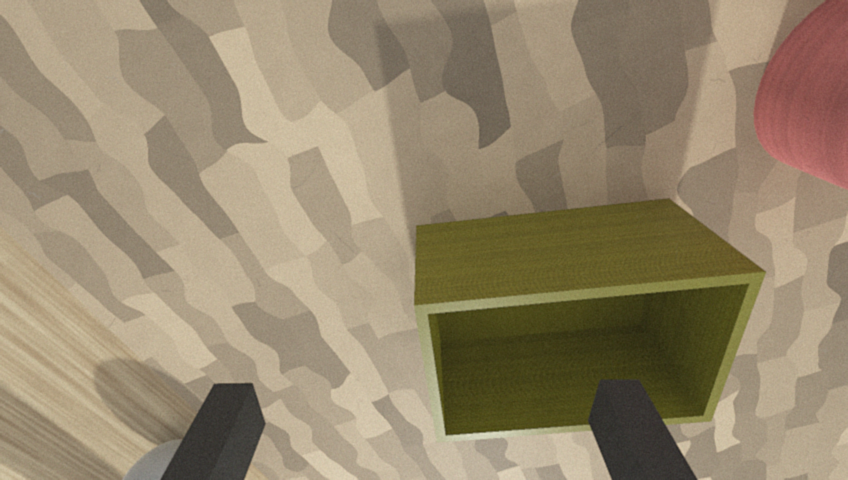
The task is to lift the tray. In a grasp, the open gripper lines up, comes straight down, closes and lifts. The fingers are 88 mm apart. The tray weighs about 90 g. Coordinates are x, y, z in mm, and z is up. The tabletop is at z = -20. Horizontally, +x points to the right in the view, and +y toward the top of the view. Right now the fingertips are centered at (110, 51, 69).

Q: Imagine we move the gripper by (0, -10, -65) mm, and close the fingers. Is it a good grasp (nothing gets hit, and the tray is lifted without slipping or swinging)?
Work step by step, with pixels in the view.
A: Open fingertips: (319, 285) and (528, 284)
Their height above the table: 23 mm
Way in: clear.
The fingers overlap it by 34 mm from their tips.
Width at the pads: 5 mm
Once gripped, the pads press on it head-on.
Weight: about 90 g
Center of mass: (551, 309), 57 mm horizontally from the middle of where it's gripped
The pads can hold that.
Answer: Yes

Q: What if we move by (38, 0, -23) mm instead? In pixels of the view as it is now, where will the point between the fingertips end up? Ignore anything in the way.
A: (546, 338)

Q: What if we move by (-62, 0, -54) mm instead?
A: (263, 280)

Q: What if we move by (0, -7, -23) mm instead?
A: (425, 353)
